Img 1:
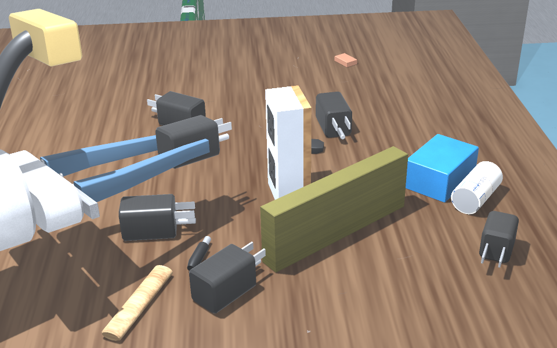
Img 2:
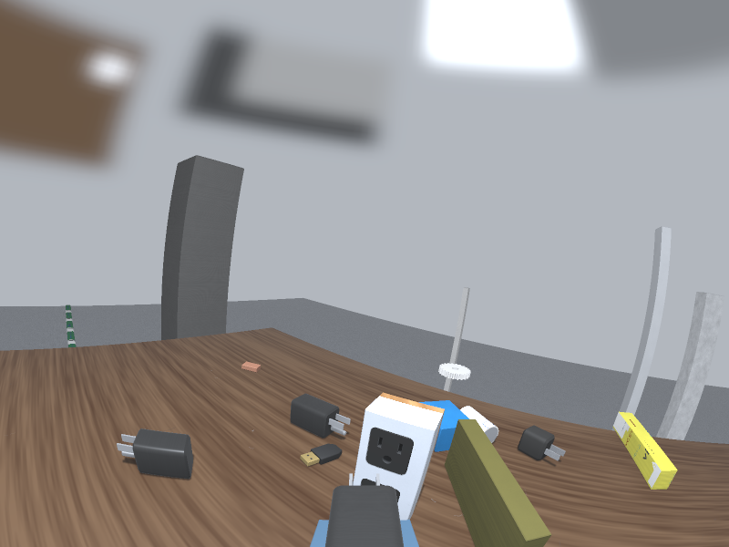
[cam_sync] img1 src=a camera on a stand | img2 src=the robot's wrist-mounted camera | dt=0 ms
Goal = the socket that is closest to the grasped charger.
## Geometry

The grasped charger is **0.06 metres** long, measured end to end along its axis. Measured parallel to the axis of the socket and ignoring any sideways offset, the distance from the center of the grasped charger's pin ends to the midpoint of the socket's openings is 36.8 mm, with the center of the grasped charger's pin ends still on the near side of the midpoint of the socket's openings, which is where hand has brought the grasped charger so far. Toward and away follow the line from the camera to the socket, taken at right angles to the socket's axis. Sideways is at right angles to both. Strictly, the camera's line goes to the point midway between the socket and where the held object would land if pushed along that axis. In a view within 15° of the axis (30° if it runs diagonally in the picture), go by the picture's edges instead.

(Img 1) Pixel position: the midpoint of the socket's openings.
x=270, y=125
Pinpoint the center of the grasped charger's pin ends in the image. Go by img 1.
x=227, y=129
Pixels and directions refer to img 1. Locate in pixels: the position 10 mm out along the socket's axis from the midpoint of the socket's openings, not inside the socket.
x=259, y=126
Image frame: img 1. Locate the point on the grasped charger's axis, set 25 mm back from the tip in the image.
x=201, y=137
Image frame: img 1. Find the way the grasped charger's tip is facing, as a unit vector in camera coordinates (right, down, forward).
[0.79, -0.28, 0.54]
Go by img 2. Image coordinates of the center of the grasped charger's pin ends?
x=364, y=485
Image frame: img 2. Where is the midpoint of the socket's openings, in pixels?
x=388, y=452
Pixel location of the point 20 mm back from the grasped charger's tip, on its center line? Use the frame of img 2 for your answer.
x=364, y=511
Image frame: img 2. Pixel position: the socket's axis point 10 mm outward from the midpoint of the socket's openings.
x=382, y=460
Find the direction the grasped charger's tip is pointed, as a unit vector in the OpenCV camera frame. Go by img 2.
[0.00, 0.00, 1.00]
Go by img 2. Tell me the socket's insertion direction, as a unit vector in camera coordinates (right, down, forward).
[0.42, 0.00, 0.91]
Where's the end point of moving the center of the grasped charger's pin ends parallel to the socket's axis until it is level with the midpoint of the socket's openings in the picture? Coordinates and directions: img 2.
x=390, y=450
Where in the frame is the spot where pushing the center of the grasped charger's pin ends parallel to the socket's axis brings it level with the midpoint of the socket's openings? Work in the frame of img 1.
x=271, y=124
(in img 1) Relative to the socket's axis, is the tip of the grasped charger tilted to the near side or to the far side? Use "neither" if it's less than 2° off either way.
far side
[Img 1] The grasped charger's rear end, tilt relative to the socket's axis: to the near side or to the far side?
near side
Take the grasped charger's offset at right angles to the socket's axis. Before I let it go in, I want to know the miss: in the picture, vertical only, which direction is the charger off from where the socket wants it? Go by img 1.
Up
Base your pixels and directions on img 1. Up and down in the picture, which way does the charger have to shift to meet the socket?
Down
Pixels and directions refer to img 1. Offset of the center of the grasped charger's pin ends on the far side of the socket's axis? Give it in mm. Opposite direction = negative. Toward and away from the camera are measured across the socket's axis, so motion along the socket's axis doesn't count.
-1.8
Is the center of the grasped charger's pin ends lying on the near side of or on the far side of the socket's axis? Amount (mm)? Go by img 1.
1.8 mm to the near side
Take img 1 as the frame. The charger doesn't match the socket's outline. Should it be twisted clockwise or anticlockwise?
clockwise
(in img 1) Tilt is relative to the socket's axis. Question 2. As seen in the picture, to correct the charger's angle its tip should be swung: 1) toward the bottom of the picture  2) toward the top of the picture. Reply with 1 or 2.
1
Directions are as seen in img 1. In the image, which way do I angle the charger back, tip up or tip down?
Tip down
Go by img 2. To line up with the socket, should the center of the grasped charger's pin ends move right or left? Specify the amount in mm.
0.4 mm left
